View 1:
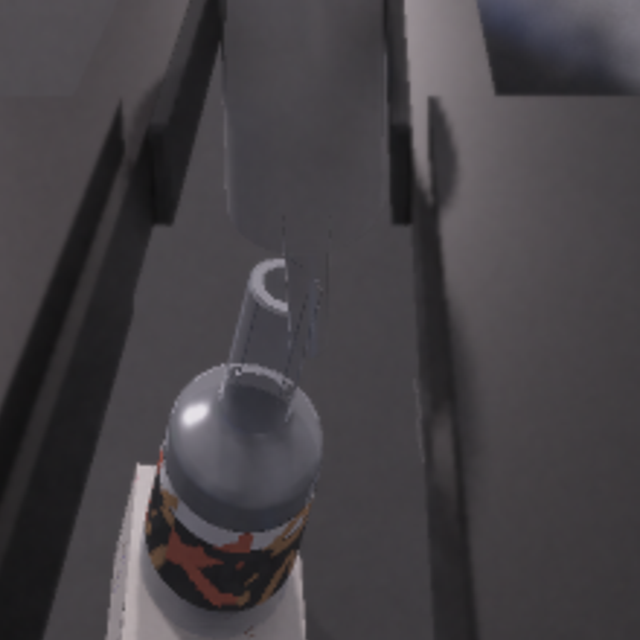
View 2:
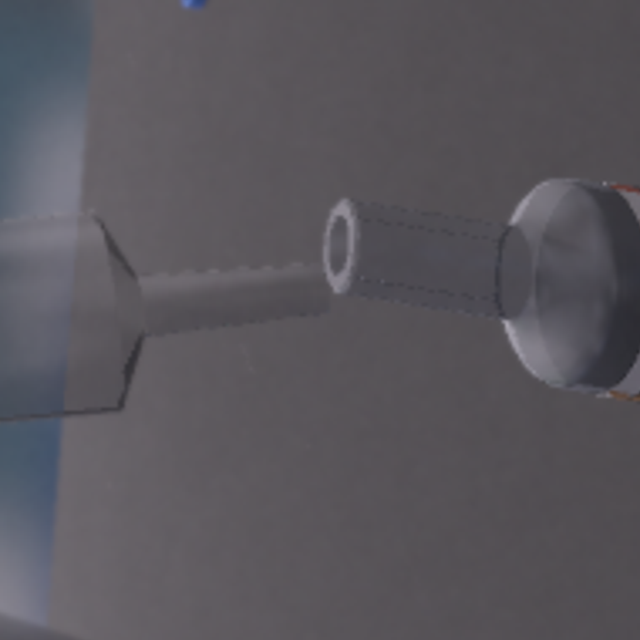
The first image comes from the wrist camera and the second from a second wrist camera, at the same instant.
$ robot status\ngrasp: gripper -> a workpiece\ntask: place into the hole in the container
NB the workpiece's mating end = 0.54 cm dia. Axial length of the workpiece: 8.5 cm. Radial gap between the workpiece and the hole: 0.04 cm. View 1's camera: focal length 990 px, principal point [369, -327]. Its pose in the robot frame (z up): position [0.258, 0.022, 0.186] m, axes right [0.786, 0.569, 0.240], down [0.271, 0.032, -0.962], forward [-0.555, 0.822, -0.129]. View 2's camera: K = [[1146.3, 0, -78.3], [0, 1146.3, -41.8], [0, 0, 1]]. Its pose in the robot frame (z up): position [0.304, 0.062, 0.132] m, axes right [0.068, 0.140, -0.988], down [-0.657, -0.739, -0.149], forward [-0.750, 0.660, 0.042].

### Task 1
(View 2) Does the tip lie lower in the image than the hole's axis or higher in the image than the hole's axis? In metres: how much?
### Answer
Lower, 0.0042 m

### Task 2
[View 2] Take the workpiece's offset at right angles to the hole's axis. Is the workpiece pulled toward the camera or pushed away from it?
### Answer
pulled

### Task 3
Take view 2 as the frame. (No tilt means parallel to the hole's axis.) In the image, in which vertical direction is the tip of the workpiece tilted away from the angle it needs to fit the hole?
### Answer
Up
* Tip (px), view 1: [308, 342]
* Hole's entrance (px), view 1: [286, 284]
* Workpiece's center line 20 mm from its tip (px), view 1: [306, 188]
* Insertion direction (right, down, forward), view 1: [-0.24, 0.96, 0.13]
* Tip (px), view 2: [322, 288]
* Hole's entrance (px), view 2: [338, 245]
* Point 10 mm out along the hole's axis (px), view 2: [241, 229]
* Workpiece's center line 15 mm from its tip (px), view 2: [155, 304]
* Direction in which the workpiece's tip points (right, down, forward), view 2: [0.99, -0.10, -0.02]
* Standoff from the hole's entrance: 0.0063 m
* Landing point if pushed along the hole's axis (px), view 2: [393, 299]
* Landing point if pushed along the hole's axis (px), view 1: [295, 390]
